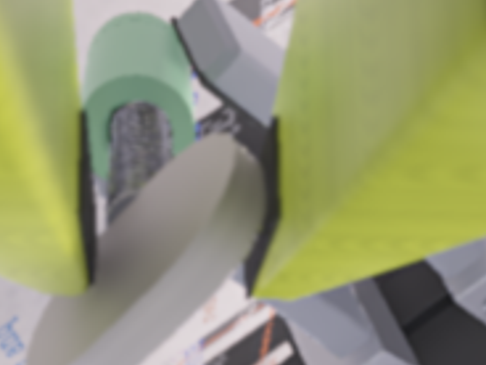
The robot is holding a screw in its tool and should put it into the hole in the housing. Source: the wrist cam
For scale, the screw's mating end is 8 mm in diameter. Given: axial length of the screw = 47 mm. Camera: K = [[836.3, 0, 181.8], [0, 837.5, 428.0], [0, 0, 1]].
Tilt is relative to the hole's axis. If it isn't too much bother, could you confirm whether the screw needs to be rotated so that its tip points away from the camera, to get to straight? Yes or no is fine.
No
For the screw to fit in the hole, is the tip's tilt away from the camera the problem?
Yes
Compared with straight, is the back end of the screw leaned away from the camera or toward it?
Toward the camera
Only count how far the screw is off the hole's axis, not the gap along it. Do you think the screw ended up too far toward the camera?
Yes
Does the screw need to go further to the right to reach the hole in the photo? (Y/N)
N
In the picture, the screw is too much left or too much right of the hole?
Too much right
